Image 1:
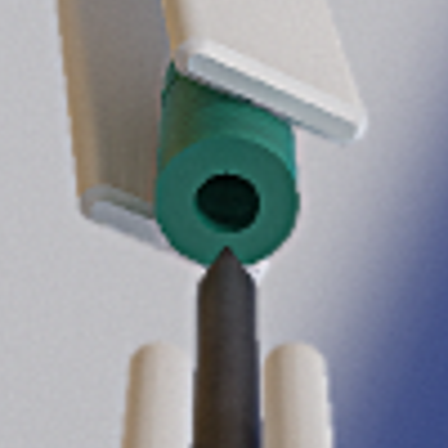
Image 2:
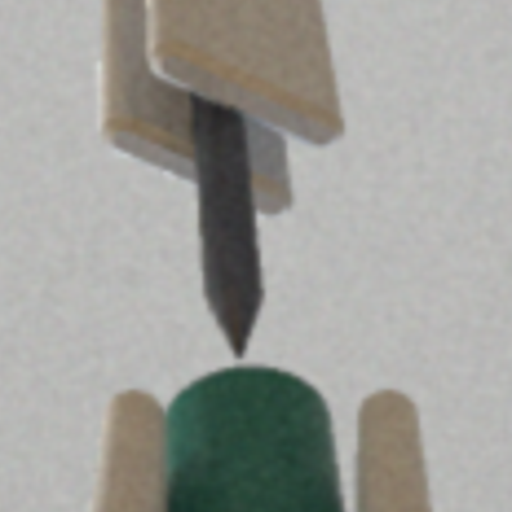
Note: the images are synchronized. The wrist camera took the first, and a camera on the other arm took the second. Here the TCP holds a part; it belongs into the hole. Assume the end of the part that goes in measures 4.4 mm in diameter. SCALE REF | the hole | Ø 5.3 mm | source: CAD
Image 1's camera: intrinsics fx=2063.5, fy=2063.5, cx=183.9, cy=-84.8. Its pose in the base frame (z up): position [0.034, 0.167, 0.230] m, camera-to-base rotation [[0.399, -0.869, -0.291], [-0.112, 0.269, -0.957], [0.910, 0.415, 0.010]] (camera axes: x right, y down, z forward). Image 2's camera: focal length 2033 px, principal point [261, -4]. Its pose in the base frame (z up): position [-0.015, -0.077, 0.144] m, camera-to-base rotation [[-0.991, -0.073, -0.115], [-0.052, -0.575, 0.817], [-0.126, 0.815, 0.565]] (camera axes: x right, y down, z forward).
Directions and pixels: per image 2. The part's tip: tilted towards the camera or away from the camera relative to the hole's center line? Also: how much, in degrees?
0.0 degrees
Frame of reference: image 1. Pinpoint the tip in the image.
[226, 250]
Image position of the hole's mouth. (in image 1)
[226, 203]
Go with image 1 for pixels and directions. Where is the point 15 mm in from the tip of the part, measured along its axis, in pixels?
[226, 351]
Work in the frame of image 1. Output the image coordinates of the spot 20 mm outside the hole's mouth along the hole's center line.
[226, 330]
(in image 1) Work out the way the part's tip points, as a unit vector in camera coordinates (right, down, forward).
[0.02, -0.31, 0.95]
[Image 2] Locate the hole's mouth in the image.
[246, 432]
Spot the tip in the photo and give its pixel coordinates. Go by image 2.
[239, 355]
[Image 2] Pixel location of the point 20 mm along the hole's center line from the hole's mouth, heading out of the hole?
[231, 253]
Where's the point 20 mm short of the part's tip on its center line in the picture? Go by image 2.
[225, 192]
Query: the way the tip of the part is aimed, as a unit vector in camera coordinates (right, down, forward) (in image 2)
[0.06, 0.49, -0.87]
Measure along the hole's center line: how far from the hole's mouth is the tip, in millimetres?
8.0 mm
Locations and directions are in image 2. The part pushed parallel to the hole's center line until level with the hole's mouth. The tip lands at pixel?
[245, 432]
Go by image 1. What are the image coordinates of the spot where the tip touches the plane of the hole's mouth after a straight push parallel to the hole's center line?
[226, 203]
